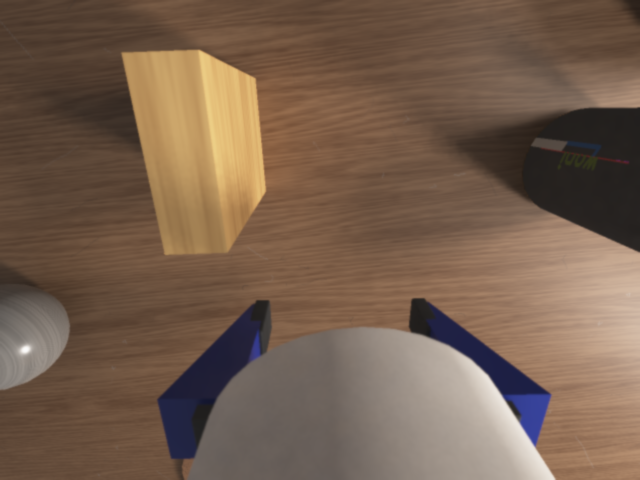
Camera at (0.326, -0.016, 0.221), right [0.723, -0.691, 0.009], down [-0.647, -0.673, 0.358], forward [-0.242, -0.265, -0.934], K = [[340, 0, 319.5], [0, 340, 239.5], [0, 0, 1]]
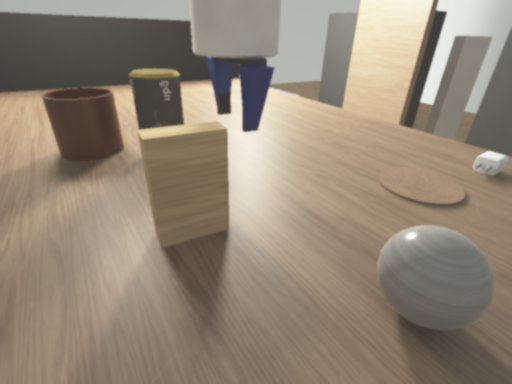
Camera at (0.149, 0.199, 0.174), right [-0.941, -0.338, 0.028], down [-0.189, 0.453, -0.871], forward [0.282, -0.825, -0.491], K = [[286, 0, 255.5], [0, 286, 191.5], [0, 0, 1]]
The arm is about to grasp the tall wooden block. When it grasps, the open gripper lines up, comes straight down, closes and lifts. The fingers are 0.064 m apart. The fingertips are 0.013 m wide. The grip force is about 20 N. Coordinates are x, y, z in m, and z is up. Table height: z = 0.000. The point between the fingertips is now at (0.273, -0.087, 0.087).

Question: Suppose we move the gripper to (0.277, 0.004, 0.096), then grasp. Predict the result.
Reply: It's held firmly, and lifts cleanly.

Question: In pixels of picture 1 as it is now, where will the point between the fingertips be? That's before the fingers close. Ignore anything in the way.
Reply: (183, 166)

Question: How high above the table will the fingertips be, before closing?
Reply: 0.096 m
